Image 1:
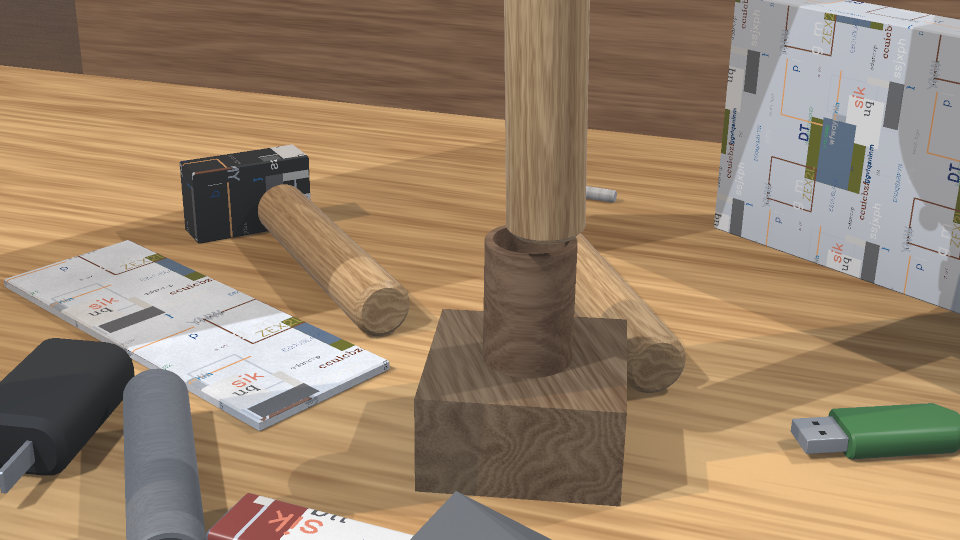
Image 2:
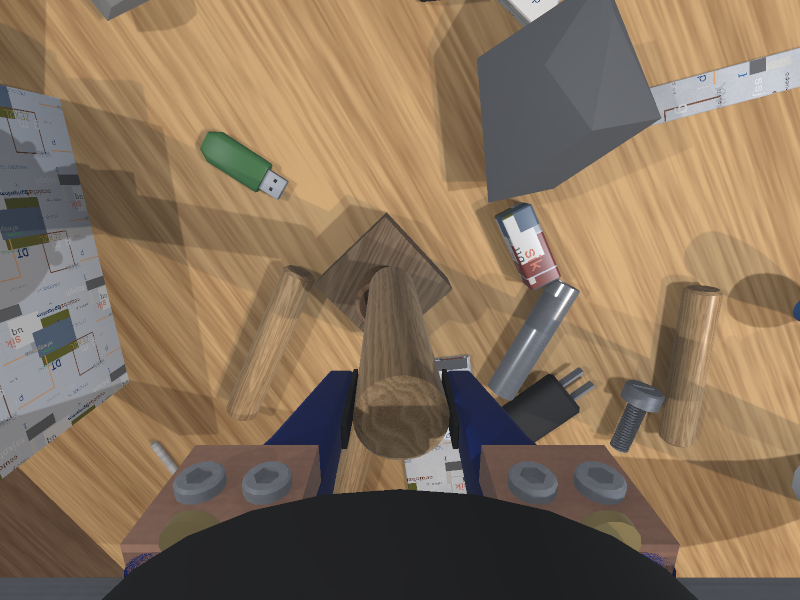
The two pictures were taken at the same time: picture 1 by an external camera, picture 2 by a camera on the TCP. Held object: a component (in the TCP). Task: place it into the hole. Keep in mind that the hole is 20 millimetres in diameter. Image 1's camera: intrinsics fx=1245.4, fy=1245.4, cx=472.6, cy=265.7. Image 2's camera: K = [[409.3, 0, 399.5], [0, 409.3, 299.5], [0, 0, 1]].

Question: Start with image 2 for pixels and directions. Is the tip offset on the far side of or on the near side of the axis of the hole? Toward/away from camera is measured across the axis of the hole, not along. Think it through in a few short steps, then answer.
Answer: Image 2: tip at (391, 287), hole at (380, 306)
Image 1: tip at (545, 231), hole at (531, 238)
Let g be the gap along the axis, d the offset away from image 2's camera, and s the offset to the right in image 2
s ≈ 4.1 mm
In image 2 it looks -9.0 mm out along the axis: 0.31 g + 0.95 d - 0.03 s = -9.0
In image 1 it looks 1.9 mm out along the axis: 0.93 g + 0.3 d - 0.23 s = 1.9
Solving: g = 6.8 mm, d = -11.6 mm
=> Near side
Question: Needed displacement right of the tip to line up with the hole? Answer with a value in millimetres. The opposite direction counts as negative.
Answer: -4.1
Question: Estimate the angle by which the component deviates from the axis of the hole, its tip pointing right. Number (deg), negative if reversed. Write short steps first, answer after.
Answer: Tip at (391, 287)
50 mm back along its center line: (394, 327)
If it were straight, that would be at (389, 326)
The difference has a component of 5.8 px right
At about 3.05 px/mm, that's 5.8 / 3.05 = 1.9 mm
Its tail end leans asin(1.9 / 50) = 2° that way, so its tip points left
=> -2
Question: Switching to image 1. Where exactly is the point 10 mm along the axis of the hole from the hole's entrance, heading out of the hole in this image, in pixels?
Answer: (532, 203)
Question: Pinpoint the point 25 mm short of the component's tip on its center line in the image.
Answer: (546, 136)
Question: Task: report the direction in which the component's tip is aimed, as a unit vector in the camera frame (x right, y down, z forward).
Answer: [0.02, 0.91, 0.42]
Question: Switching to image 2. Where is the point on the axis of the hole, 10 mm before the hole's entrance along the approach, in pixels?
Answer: (379, 312)
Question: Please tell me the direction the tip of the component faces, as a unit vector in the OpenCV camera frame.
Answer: [-0.04, -0.29, 0.96]
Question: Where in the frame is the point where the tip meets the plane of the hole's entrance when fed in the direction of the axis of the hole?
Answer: (392, 283)
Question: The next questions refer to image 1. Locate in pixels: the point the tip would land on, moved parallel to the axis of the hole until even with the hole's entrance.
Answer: (544, 256)
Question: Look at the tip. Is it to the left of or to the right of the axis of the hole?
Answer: Right
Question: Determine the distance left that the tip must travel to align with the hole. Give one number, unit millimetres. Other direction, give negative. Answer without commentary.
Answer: 3.6
